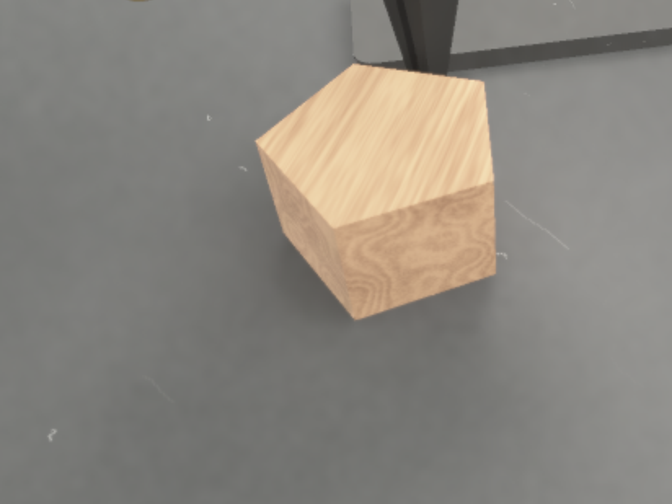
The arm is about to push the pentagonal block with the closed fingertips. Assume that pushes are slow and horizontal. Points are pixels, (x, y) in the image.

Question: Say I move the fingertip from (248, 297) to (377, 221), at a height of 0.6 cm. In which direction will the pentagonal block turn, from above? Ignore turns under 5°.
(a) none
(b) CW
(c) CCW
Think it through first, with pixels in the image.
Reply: In the image, it goes mostly right.
The center of mass is at (391, 182). Projected to the push's height, it's at (396, 212).
The push's line passes through the center of mass.
Pushing right, through the center of mass, slides it with almost no turn.
Answer: a
